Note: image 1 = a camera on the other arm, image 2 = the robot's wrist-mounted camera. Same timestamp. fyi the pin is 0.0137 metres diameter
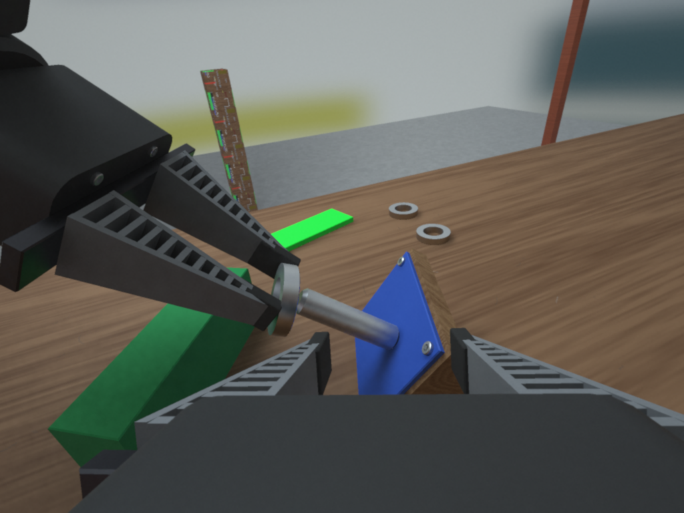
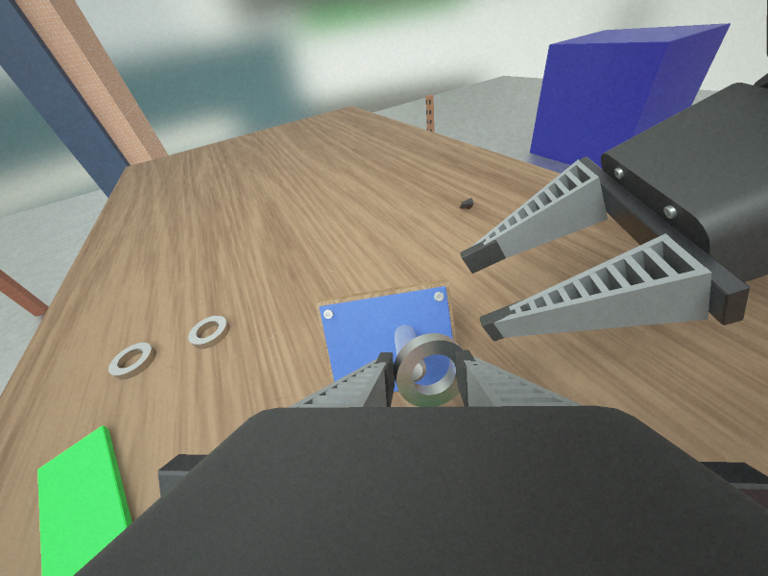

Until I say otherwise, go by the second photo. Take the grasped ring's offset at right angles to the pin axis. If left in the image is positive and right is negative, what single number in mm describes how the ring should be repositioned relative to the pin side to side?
+8 mm

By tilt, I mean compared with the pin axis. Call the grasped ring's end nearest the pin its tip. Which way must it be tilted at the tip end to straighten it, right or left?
right

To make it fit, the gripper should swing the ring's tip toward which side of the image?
Right

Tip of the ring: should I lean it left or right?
Right.

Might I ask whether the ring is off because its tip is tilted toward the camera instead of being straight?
Yes

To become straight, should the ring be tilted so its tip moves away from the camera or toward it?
It should be tilted so its tip moves away from the camera.

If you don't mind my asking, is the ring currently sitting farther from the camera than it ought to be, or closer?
closer

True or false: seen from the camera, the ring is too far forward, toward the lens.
True
